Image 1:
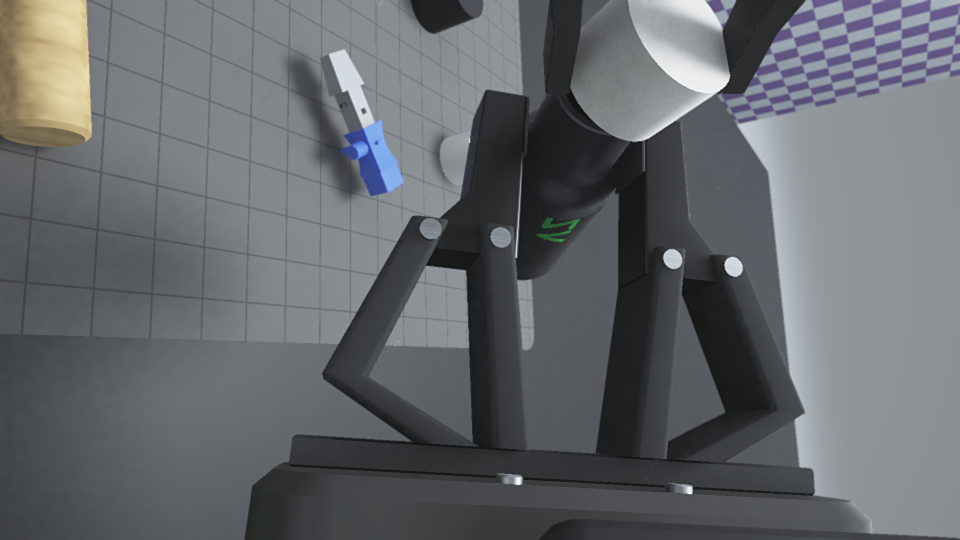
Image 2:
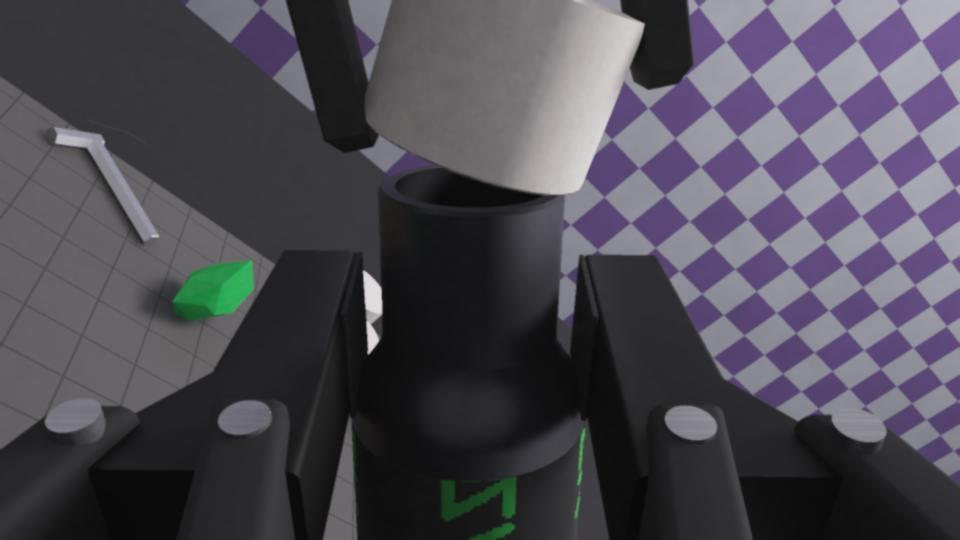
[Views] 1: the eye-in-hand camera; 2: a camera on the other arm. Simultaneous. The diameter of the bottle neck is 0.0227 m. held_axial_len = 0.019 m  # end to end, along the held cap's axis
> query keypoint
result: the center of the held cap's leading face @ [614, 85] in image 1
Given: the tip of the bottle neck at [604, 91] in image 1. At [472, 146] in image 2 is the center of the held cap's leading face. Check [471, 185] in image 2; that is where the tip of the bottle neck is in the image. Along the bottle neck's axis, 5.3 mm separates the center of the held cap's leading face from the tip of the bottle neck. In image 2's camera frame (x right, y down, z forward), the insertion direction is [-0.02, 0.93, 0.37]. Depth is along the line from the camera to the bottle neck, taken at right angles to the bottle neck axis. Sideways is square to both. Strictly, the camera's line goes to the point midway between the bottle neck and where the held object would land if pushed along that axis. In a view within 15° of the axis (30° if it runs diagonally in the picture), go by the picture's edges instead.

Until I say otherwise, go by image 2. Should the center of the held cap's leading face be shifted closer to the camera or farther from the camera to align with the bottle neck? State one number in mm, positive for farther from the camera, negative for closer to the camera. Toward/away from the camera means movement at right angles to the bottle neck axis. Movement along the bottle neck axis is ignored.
2.6

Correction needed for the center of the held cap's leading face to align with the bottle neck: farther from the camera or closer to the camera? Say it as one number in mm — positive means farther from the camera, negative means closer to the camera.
2.6

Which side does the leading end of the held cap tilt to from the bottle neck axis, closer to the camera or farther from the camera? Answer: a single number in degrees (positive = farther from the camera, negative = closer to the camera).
1

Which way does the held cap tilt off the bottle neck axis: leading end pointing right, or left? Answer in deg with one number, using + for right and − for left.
-18

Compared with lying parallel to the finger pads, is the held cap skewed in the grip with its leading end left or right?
left
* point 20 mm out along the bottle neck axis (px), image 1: [643, 25]
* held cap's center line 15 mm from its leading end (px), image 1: [666, 42]
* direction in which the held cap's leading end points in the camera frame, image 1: [-0.50, 0.31, 0.81]
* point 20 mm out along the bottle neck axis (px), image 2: [474, 11]
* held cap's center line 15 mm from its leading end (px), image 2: [516, 18]
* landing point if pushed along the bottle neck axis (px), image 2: [471, 191]
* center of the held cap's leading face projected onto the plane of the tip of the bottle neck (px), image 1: [604, 100]

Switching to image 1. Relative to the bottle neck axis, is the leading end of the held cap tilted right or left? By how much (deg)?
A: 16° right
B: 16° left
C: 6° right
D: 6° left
B

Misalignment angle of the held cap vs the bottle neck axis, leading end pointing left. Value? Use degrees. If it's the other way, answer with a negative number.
16
